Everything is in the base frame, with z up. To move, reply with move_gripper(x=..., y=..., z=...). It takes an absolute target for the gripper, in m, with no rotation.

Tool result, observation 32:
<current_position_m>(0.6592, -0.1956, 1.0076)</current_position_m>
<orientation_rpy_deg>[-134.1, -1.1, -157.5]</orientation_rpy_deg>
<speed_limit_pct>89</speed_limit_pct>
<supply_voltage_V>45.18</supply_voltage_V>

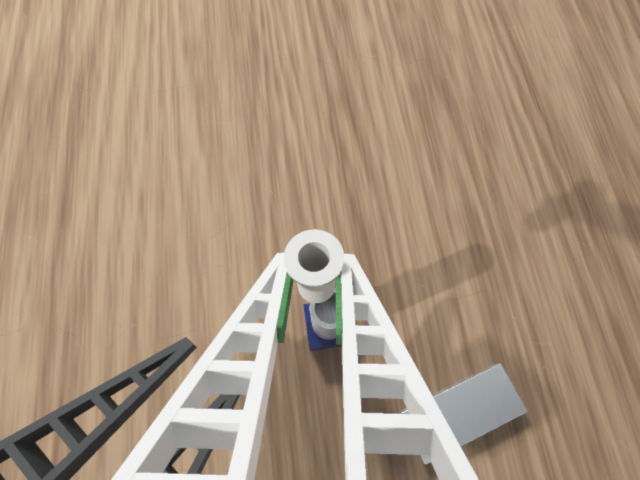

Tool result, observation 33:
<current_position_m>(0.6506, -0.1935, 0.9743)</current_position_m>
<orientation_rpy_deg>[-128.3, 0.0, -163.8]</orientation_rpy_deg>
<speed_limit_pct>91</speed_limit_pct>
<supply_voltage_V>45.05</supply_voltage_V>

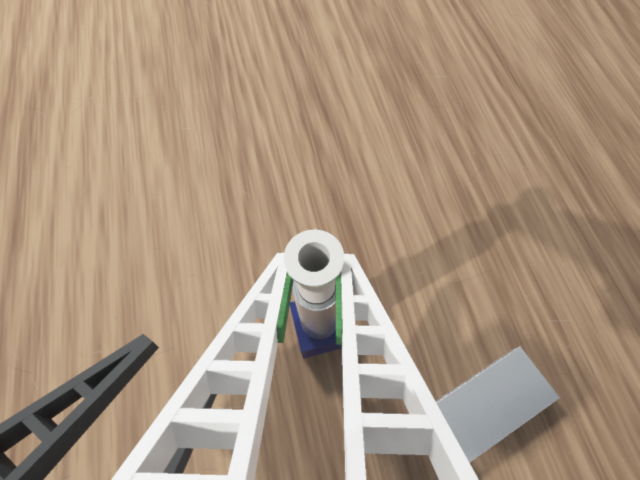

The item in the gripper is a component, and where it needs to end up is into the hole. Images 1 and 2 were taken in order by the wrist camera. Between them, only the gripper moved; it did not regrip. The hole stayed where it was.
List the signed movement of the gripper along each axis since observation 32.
(-0.0086, 0.0021, -0.0333)
